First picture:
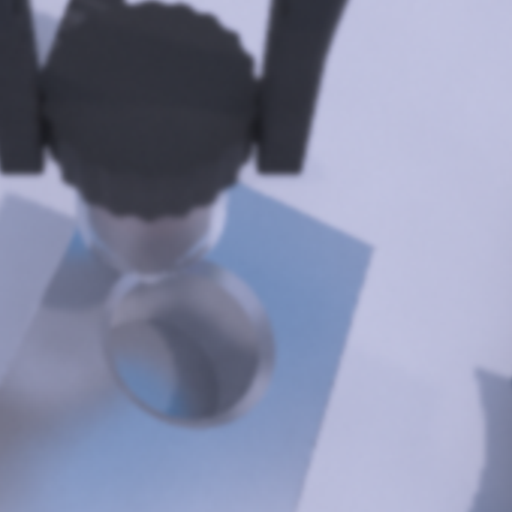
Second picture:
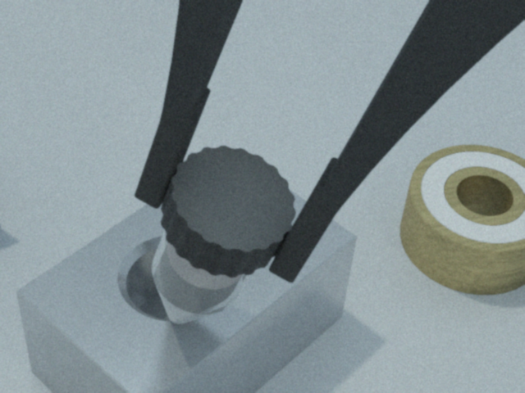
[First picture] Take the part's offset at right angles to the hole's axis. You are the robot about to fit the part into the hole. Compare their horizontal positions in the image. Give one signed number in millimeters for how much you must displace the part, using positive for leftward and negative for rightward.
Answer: -6.4 mm

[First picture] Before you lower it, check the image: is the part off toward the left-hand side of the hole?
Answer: Yes

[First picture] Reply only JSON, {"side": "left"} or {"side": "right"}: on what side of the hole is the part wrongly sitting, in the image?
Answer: {"side": "left"}

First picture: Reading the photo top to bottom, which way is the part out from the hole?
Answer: Toward the top

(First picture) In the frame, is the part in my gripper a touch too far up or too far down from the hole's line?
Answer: up

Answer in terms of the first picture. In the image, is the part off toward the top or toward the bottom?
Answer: Top

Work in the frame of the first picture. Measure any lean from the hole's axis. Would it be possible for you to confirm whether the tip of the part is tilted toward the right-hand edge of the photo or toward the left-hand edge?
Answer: It is tilted toward the right-hand edge.
